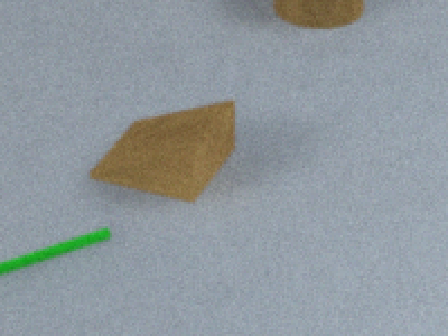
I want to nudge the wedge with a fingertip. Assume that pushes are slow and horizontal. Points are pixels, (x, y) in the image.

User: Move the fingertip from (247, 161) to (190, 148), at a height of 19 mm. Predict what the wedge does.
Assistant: It slides, and turns clockwise by about 20° (seen from above).

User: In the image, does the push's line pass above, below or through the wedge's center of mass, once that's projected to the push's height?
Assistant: Below it

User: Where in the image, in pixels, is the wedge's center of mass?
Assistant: (176, 149)

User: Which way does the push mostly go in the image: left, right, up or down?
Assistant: left
